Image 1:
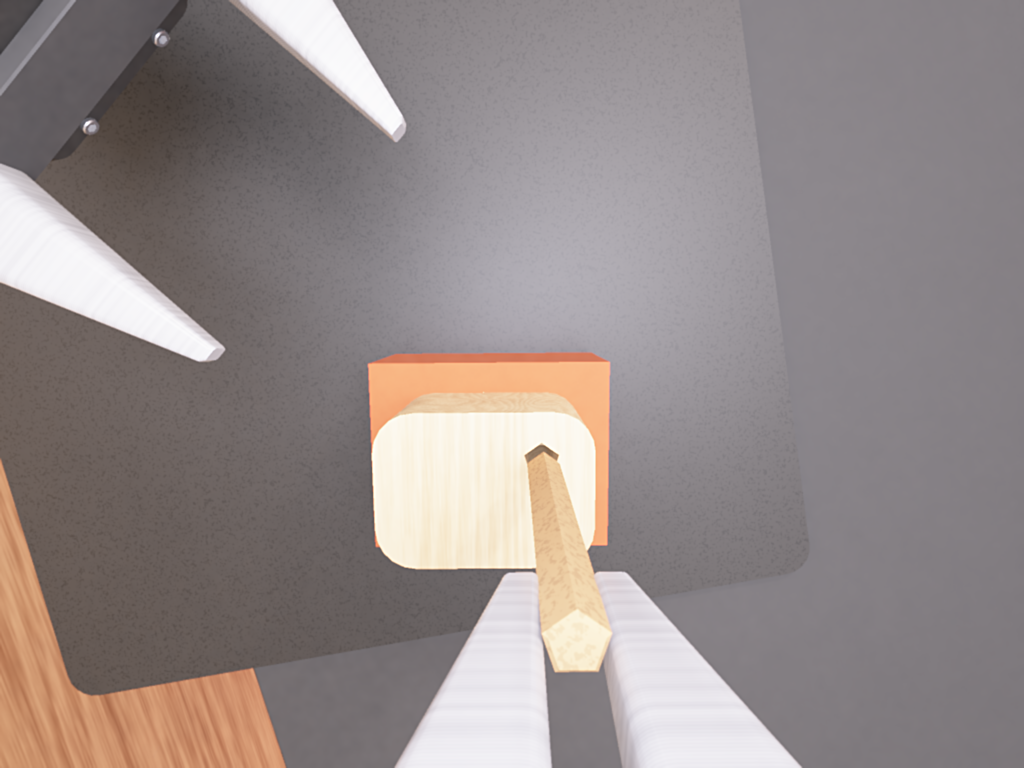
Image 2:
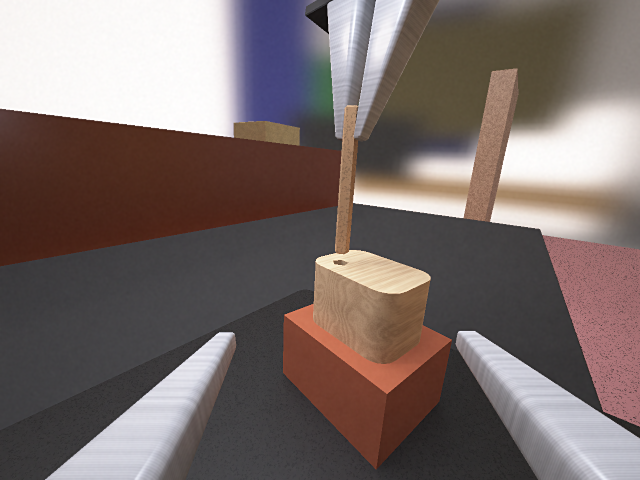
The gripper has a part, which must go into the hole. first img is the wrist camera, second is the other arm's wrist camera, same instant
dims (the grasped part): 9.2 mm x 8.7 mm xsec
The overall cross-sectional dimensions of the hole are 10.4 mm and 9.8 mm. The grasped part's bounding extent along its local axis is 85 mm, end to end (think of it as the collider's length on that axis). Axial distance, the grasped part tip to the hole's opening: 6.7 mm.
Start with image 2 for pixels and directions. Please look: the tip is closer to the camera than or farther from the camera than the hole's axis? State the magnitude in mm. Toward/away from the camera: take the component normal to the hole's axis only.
0.4 mm farther
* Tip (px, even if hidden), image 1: [543, 468]
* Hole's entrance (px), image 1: [541, 460]
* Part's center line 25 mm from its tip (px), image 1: [548, 497]
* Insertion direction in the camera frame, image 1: [0.00, -0.13, 0.99]
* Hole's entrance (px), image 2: [340, 262]
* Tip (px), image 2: [341, 252]
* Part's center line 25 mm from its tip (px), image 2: [344, 213]
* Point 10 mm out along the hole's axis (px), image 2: [341, 247]
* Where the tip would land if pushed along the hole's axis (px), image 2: [340, 262]
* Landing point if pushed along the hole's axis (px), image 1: [542, 461]
